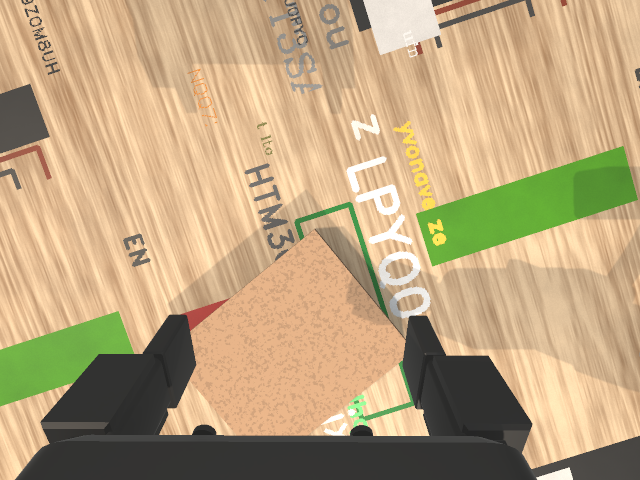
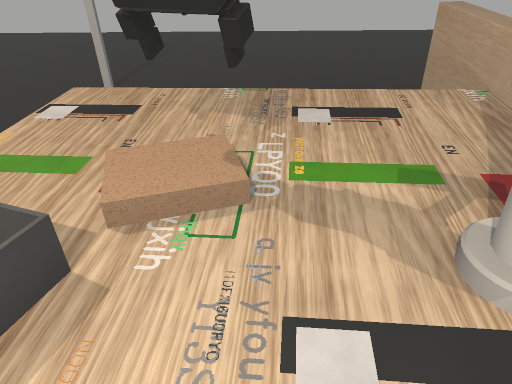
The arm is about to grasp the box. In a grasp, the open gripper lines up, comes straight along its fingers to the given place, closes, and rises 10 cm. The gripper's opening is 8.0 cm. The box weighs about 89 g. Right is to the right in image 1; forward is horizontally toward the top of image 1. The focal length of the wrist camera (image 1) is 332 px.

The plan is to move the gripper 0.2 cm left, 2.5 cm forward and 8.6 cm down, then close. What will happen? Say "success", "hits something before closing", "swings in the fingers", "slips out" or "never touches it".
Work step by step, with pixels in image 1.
Open fingertips: (241, 252) and (368, 253)
Their height above the table: 3.4 cm
Way in: clear.
Between the pads: nothing. They close 0.4 cm short of it.
Answer: never touches it

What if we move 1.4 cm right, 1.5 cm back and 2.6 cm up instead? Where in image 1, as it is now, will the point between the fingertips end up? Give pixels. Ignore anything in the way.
(340, 423)

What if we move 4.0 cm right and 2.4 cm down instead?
(391, 321)
